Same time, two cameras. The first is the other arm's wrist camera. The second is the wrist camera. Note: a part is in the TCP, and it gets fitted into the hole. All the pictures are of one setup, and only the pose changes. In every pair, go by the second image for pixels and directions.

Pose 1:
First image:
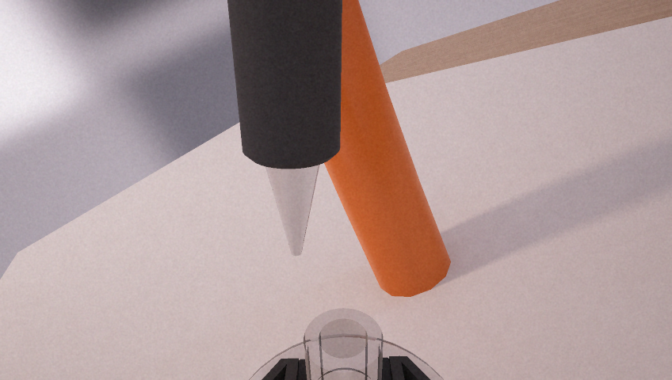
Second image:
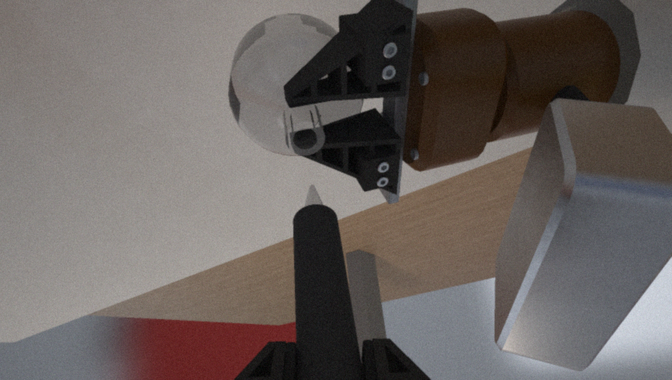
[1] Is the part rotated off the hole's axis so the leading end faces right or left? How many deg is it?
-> right, 3°

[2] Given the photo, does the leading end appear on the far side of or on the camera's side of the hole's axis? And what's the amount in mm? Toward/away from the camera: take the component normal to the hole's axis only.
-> far side, 7.4 mm

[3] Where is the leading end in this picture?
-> (312, 186)

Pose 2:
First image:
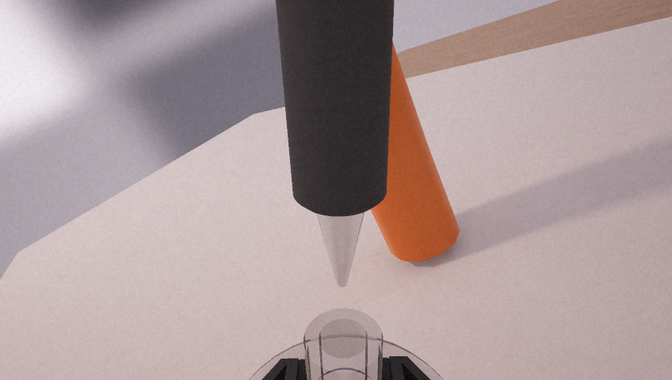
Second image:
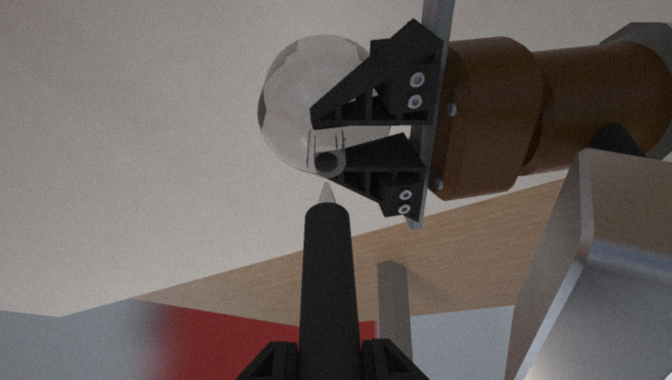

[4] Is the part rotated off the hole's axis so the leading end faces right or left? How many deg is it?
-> 0°

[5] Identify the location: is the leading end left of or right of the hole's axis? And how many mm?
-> 0.0 mm

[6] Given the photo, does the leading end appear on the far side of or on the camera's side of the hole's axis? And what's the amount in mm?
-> 0.0 mm

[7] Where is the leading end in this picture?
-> (326, 183)
